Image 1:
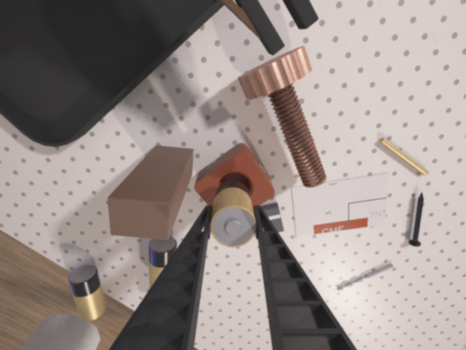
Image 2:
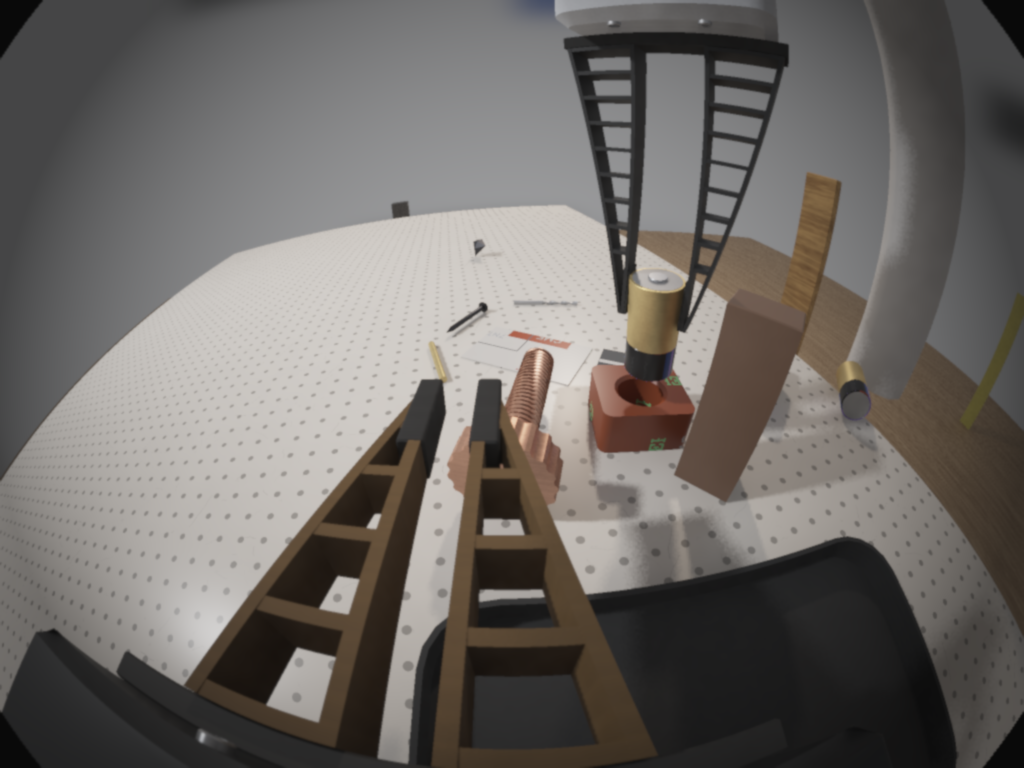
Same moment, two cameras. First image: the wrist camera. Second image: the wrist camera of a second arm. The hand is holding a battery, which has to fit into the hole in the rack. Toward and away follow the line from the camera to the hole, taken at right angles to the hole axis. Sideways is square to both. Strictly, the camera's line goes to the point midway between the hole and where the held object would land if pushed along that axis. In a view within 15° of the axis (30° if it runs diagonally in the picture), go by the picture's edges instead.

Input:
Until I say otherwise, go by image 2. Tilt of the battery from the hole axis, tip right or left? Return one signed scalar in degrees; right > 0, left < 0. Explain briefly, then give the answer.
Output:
Tip at (648, 366)
50 mm back along its center line: (657, 278)
If it were straight, that would be at (663, 274)
The difference has a component of 5.0 px left
At about 2.17 px/mm, that's 5.0 / 2.17 = 2.3 mm
Its tail end leans asin(2.3 / 50) = 3° that way, so its tip points right
Final answer: 3
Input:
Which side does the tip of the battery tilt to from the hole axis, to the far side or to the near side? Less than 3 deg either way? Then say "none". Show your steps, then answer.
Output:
If it were straight, the battery would be seen about 59° from end-on
It's seen about 52° from end-on
Its tail end leans 59 - 52 = 7° to the near side, so its tip points to the far side
Final answer: Far side
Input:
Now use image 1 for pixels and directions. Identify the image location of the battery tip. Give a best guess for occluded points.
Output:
(232, 196)
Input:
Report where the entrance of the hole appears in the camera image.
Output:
(234, 188)
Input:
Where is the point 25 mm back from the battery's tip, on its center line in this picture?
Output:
(232, 209)
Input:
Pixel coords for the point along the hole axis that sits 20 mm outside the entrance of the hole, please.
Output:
(234, 200)
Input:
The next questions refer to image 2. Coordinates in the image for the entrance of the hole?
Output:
(641, 389)
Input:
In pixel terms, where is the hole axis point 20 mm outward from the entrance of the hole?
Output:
(647, 358)
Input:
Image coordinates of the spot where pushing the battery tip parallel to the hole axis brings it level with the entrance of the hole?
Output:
(643, 391)
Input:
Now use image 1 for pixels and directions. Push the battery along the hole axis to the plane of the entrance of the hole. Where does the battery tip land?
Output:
(232, 187)
